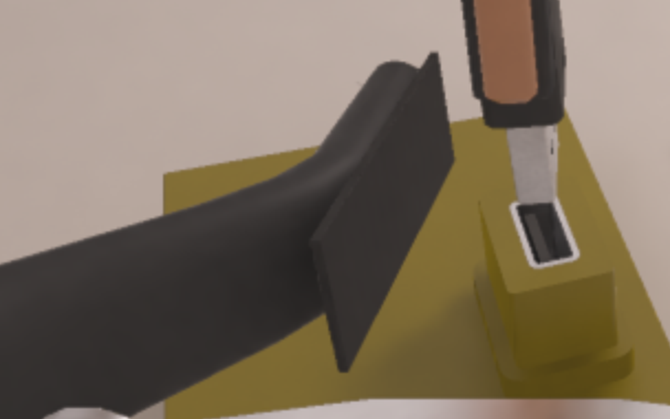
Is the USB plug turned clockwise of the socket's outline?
Yes.
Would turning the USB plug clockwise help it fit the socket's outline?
No.
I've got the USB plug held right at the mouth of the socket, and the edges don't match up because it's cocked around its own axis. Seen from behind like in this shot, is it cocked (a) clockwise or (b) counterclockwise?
a
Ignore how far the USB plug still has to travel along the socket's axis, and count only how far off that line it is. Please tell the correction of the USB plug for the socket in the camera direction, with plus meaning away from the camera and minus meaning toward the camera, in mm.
+1.8 mm
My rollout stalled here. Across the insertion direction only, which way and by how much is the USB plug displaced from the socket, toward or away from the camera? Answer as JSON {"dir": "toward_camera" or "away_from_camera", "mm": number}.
{"dir": "toward_camera", "mm": 1.8}
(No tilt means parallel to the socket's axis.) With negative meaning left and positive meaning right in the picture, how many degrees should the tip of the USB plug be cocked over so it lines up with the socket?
-2°
